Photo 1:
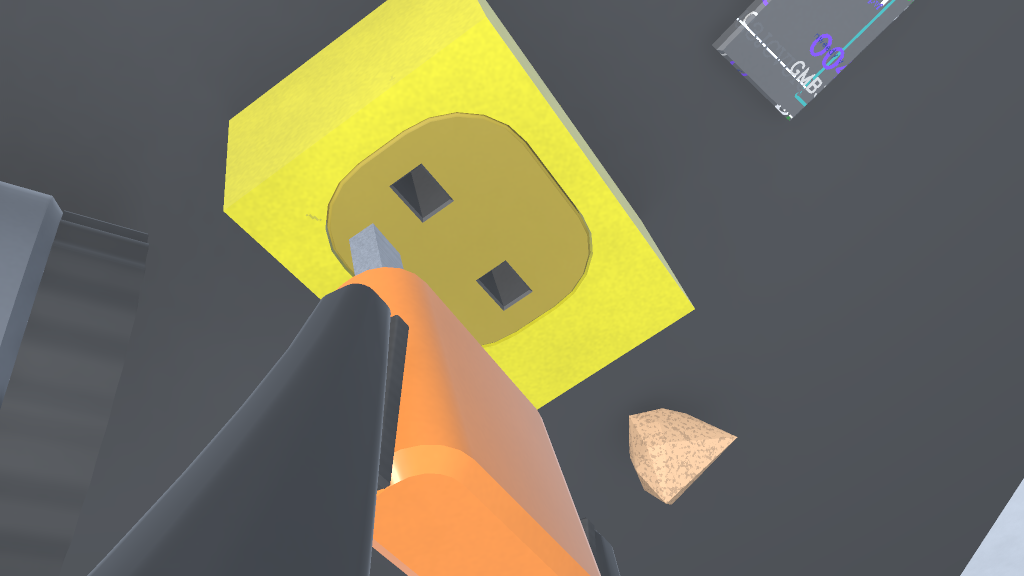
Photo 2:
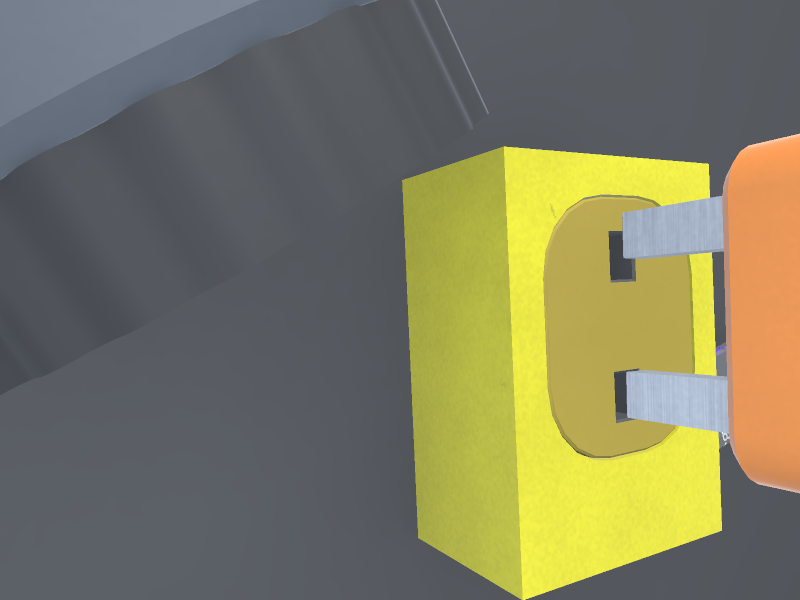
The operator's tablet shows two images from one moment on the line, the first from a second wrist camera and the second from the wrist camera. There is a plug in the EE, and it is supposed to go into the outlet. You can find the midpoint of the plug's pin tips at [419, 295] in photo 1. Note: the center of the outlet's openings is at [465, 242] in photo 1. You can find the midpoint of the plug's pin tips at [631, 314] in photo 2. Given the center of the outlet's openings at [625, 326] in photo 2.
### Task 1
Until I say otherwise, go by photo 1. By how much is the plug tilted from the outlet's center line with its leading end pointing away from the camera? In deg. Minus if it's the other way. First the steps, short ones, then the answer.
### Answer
If it were straight, the plug would be seen about 37° from end-on
It's seen about 35° from end-on
Its rear end leans 37 - 35 = 2° closer to the camera, so its leading end points farther from the camera
=> +2

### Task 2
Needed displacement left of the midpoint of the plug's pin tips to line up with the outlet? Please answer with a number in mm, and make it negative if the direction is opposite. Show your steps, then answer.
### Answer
Leading end at [419, 295], outlet at [465, 242]
Gap along the axis ≈ 8.6 mm
Pushed straight in, it lands at [412, 262]
Its miss has a component of 56.6 px left
Scale that way ≈ 6.62 px/mm
Offset = 56.6 / 6.62 = 8.5 mm
=> -8.5

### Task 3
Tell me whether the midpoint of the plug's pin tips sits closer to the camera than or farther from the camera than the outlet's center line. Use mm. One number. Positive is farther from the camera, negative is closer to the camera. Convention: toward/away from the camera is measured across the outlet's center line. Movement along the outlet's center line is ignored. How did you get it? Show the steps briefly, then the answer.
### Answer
Photo 1: leading end at [419, 295], outlet at [465, 242]
Photo 2: leading end at [631, 314], outlet at [625, 326]
Let g be the gap along the axis, d the offset away from photo 1's camera, and s the offset to the right in photo 1
s ≈ -8.6 mm
In photo 1 it looks 5.4 mm out along the axis: 0.56 g + 0.82 d + 0.04 s = 5.4
In photo 2 it looks 0.8 mm out along the axis: 0.75 g - 0.21 d + 0.63 s = 0.8
Solving: g = 8.6 mm, d = 1.1 mm
=> +1.1

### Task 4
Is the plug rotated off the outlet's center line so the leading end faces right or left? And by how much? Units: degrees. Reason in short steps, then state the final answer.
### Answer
Leading end at [419, 295]
30 mm back along its center line: [456, 436]
If it were straight, that would be at [452, 443]
The difference has a component of 4.9 px right
At about 8.46 px/mm, that's 4.9 / 8.46 = 0.6 mm
Its rear end leans asin(0.6 / 30) = 1° that way, so its leading end points left
=> 1° left

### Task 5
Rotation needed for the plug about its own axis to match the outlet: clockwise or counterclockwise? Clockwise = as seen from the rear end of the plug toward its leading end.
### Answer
Counterclockwise

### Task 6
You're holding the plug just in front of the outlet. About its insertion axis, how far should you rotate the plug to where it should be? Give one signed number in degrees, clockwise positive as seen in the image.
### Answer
-2°

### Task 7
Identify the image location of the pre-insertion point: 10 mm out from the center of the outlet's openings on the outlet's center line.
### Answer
[477, 279]

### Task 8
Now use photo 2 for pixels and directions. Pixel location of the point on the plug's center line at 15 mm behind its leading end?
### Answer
[733, 313]

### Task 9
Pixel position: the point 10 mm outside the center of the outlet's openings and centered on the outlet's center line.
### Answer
[679, 328]

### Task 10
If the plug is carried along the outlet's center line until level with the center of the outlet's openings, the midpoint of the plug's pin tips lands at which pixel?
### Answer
[586, 313]

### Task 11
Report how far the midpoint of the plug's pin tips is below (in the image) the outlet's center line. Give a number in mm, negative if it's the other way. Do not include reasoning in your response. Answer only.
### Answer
-1.7

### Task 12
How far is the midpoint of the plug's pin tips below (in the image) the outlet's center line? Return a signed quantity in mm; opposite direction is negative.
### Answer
-1.7
